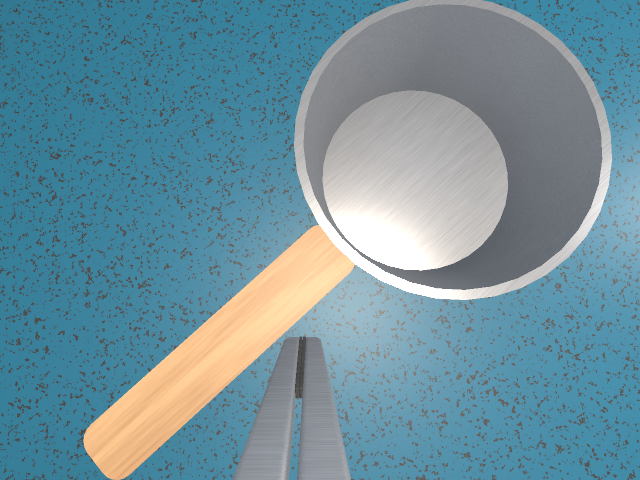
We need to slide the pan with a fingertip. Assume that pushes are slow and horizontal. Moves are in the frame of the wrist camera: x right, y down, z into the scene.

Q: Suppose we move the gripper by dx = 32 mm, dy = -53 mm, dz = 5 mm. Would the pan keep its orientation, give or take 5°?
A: Yes

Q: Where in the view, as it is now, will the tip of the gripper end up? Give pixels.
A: [368, 231]
